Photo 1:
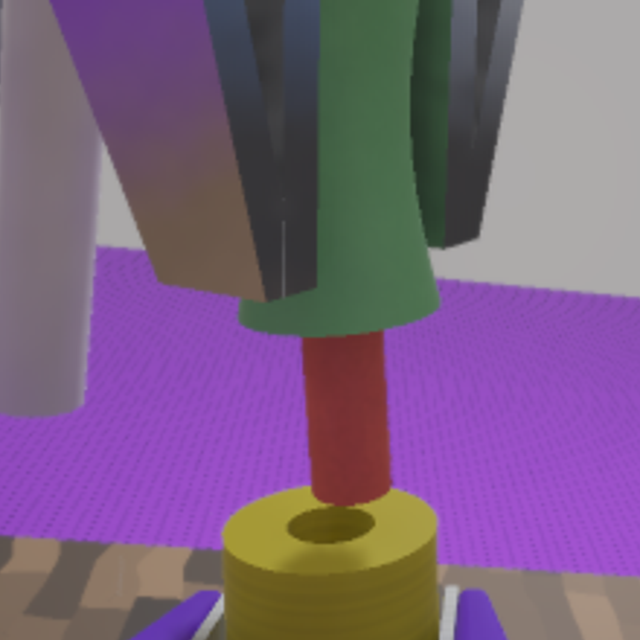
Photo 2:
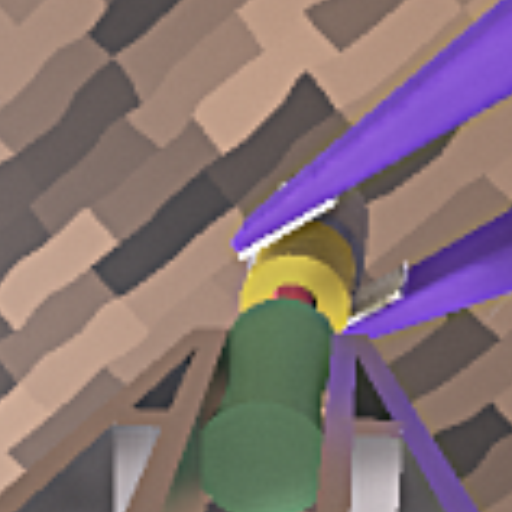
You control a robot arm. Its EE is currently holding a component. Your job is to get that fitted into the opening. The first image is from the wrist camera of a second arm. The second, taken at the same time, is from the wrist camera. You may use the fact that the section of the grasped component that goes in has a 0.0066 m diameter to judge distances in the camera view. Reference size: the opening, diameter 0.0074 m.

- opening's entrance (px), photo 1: (331, 524)
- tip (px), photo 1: (352, 489)
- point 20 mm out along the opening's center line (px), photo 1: (325, 291)
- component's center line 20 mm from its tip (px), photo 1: (337, 252)
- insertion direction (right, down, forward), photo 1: [0.00, 0.99, 0.13]
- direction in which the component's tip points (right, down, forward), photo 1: [0.04, 0.99, 0.14]
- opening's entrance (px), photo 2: (294, 306)
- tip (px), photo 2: (291, 301)
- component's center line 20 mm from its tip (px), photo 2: (280, 365)
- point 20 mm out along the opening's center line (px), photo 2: (278, 365)
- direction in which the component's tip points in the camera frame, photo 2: [0.01, -0.27, 0.96]
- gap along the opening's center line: 4 mm
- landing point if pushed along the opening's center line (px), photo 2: (294, 292)
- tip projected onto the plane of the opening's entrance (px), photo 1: (353, 531)
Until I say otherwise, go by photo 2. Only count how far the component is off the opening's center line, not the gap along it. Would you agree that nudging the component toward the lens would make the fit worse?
Yes
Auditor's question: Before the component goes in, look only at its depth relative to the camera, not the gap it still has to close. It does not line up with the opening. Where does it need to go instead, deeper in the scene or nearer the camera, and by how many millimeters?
Deeper in the scene, 2 mm
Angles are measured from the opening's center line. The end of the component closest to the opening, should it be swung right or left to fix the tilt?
It should be swung right.
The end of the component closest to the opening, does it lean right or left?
It leans left.
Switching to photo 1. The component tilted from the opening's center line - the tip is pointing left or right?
right
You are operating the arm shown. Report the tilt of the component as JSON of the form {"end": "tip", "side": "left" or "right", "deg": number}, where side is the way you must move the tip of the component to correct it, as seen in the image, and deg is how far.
{"end": "tip", "side": "left", "deg": 2}
